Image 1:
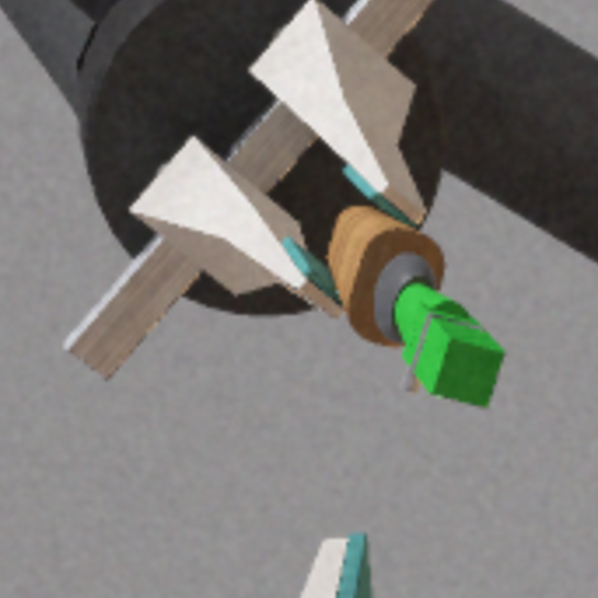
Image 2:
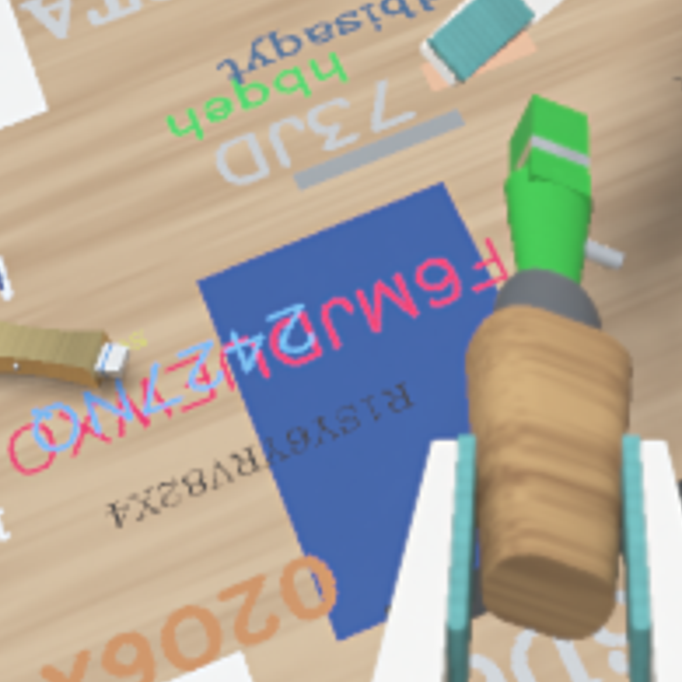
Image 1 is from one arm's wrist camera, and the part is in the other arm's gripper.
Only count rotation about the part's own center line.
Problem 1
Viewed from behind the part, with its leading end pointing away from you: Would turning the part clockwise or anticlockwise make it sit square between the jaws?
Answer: anticlockwise
